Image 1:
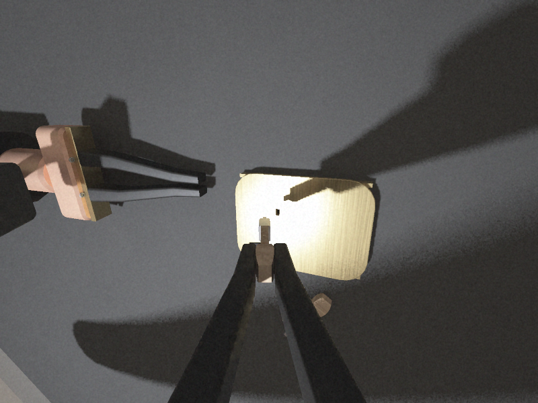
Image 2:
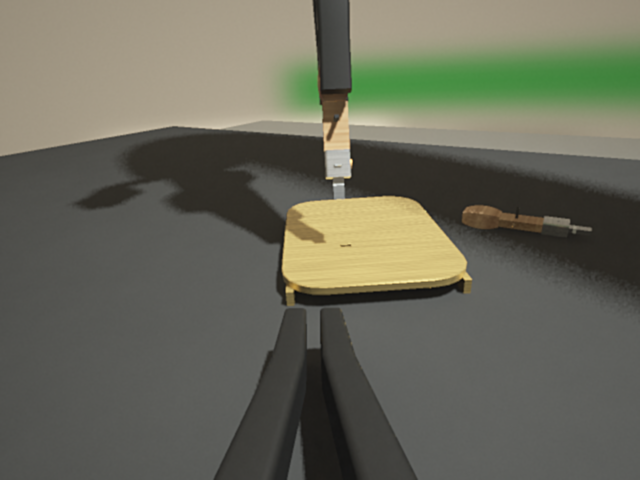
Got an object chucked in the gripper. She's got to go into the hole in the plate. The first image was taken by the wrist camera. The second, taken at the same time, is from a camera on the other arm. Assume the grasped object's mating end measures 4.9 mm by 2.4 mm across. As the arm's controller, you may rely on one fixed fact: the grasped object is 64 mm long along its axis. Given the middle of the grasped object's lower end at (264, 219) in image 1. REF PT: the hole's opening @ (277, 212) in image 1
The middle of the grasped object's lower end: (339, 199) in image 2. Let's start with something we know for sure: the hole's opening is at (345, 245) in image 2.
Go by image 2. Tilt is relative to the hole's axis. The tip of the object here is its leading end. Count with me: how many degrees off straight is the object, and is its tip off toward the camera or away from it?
21.3 degrees, toward the camera.
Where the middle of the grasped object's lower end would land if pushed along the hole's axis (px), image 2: (340, 247)
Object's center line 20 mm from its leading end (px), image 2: (337, 155)

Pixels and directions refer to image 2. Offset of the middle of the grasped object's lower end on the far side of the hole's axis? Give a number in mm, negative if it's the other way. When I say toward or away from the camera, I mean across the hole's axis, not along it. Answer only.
-2.2

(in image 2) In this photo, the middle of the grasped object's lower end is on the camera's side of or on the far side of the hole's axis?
Camera's side
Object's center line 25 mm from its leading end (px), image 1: (264, 235)

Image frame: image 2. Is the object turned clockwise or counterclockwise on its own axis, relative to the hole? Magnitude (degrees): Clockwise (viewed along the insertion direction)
Hard to tell from this view: somewhere between 25.0 degrees clockwise and 15.0 degrees counterclockwise. I'd look again from closer, or from another side.

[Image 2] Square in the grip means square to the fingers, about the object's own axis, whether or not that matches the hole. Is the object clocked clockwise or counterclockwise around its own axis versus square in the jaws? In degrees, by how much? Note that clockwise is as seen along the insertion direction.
Unclear from this view: probably between 10.0 degrees clockwise and 29.0 degrees counterclockwise. I'd look again from closer, or from another side.
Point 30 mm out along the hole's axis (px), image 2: (343, 185)
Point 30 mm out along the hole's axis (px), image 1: (264, 226)

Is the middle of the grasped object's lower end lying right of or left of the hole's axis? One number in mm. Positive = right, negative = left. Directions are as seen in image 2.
-2.3

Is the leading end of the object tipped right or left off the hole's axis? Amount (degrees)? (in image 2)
1.0 degrees right
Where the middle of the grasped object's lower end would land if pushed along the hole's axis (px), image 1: (275, 209)

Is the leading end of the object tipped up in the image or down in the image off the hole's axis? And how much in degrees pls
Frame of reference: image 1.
0.8 degrees up

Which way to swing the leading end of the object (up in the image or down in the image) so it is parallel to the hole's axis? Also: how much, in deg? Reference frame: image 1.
0.8 degrees down
